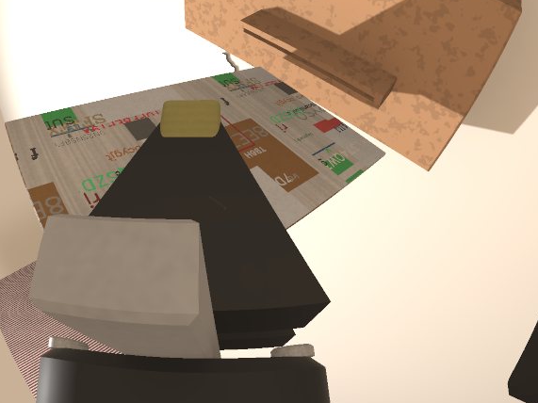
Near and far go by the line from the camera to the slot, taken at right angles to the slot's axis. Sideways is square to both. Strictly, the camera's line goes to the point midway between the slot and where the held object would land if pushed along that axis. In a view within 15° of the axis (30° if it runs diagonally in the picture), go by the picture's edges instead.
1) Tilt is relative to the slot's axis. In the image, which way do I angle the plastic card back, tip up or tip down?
Tip up

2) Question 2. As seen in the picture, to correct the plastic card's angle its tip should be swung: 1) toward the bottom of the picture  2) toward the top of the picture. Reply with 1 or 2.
2

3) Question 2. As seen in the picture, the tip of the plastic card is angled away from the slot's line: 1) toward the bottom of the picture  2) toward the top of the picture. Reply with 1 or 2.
1

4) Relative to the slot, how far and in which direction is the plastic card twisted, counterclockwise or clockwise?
It's twisted 2° counterclockwise.

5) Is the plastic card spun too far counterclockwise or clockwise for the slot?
Counterclockwise

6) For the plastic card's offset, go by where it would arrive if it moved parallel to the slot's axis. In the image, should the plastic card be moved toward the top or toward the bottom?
Top

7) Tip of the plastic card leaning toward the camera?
No

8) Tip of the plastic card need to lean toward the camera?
Yes

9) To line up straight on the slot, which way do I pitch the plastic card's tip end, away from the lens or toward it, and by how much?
Toward the lens, 10°
